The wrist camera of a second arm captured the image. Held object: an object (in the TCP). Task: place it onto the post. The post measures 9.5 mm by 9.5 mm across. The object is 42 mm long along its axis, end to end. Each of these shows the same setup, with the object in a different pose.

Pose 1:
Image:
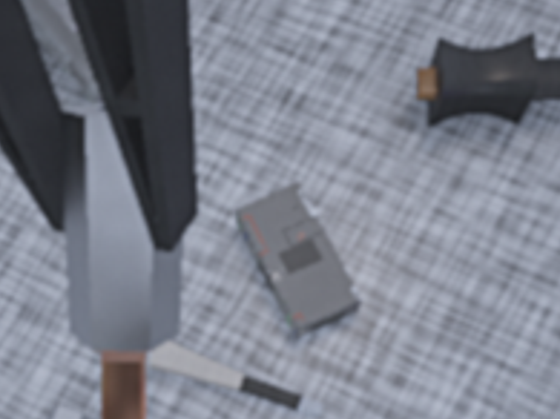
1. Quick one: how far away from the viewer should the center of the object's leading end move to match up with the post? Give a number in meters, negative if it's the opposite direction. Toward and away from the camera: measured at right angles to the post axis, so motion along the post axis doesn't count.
0.0001

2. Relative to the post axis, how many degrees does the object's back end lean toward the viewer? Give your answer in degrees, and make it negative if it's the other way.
0

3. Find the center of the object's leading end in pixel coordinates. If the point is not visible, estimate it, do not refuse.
(124, 334)

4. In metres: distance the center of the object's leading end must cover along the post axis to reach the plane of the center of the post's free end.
0.0042 m

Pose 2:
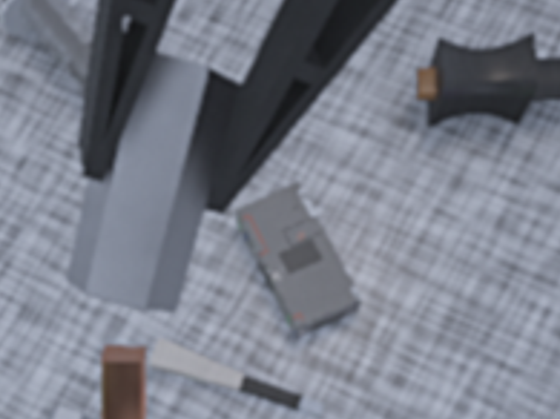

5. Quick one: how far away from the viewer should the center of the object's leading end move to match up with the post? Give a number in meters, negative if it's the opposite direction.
0.0015

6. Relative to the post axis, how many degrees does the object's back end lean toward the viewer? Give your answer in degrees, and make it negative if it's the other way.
-9

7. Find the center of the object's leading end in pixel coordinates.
(120, 297)

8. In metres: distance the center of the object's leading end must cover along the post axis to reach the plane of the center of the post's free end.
0.0126 m

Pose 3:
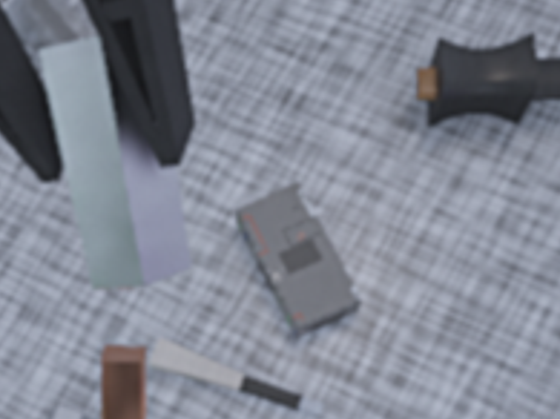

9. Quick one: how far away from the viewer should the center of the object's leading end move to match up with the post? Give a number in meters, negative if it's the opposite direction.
-0.0038

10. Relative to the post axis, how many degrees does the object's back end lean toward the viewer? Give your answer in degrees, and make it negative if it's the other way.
-1

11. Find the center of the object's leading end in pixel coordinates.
(139, 272)

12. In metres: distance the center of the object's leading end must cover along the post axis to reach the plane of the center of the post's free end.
0.0161 m

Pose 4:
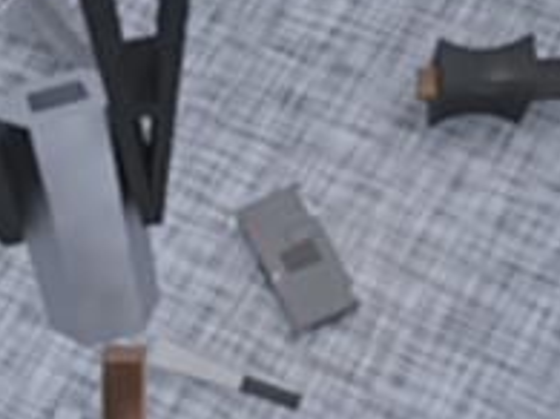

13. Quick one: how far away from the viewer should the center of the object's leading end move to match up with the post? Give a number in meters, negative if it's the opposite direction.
0.0027

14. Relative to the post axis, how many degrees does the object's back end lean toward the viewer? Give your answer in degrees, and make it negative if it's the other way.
14

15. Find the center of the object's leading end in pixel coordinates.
(105, 314)

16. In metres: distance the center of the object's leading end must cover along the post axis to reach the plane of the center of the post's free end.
0.0093 m

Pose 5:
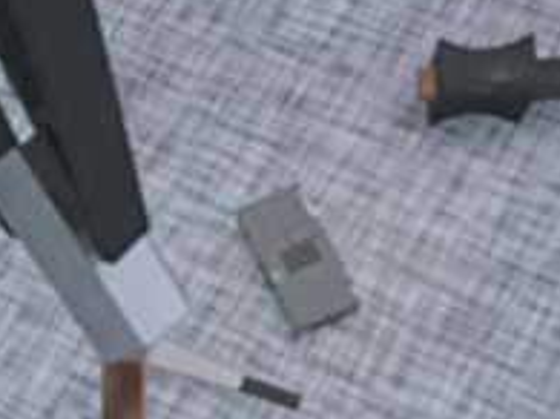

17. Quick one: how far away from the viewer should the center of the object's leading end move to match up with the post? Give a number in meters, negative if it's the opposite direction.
0.0015

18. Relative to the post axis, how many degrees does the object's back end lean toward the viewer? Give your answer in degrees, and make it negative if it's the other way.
-3

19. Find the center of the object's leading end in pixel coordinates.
(146, 329)

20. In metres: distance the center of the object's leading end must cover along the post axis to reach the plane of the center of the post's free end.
0.0058 m

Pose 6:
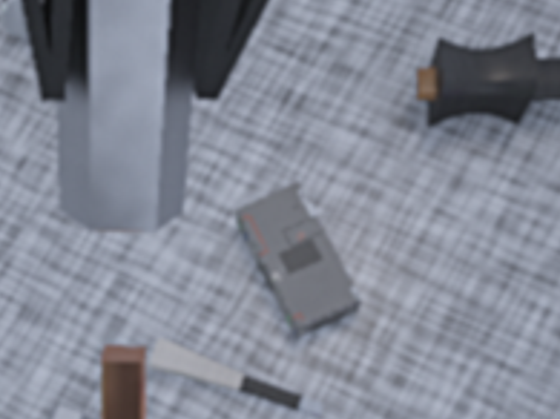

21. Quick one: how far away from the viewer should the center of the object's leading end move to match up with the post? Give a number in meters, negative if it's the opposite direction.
0.0049

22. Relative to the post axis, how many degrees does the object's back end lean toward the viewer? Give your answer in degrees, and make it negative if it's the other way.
7

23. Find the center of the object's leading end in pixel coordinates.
(121, 213)

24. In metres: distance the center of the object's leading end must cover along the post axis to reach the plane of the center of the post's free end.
0.0295 m

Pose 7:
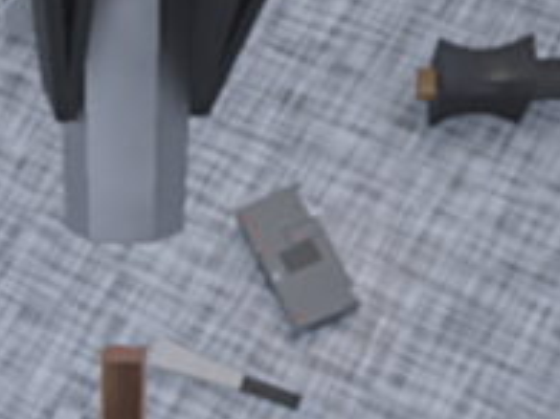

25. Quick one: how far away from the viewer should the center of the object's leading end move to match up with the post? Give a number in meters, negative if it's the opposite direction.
0.0001

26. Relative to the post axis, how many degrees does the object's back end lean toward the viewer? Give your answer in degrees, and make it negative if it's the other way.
0

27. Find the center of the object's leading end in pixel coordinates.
(124, 230)

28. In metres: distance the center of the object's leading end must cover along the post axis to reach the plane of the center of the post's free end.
0.0252 m

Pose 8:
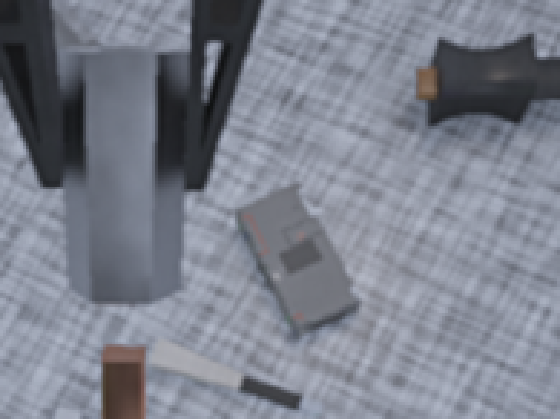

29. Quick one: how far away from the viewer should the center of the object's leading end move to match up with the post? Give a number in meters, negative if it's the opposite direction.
0.0000

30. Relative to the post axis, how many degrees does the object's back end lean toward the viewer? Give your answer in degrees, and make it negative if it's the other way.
0

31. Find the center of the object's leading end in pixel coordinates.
(124, 290)

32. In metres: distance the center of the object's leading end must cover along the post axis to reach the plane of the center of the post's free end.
0.0135 m
